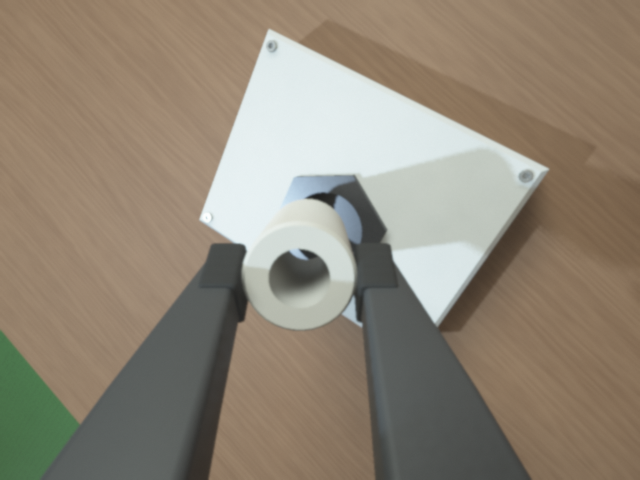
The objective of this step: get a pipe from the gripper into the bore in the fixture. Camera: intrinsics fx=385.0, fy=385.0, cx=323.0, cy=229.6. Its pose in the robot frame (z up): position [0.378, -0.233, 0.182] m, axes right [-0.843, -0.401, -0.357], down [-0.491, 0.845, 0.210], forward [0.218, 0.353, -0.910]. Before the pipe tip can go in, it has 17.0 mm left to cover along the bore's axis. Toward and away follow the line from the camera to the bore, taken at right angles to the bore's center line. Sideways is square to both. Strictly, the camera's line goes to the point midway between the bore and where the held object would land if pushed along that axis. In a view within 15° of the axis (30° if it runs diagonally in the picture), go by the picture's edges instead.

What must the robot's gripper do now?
Tilt the pipe's back end 10° toward the top of the picture and 19° to the far side, pivoting on its tip. Shift the pipe 0.6 mm toward the bottom of the picture and 1.0 mm to the near side. Then slide it straight in.
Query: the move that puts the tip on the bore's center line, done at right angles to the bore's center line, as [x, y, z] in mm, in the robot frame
[-1.0, -0.5, 0.0]
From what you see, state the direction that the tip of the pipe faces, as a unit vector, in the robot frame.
[0.31, 0.18, -0.93]
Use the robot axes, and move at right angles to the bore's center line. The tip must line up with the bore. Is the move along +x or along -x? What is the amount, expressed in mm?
1.0 mm -x
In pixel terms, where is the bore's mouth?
x=325, y=229
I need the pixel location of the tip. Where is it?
x=306, y=238
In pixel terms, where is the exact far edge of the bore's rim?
x=296, y=246
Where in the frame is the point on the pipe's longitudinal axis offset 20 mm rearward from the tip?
x=304, y=252
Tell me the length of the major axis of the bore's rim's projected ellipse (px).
75
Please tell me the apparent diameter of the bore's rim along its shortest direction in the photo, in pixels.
68
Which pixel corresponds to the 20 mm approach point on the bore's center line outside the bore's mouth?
x=306, y=240
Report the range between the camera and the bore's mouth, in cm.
16.4 cm
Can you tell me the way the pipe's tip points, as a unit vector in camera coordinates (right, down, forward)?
[0.00, -0.20, 0.98]
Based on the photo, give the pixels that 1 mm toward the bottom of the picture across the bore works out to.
2.3
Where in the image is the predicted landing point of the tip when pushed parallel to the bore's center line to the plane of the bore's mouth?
x=322, y=229
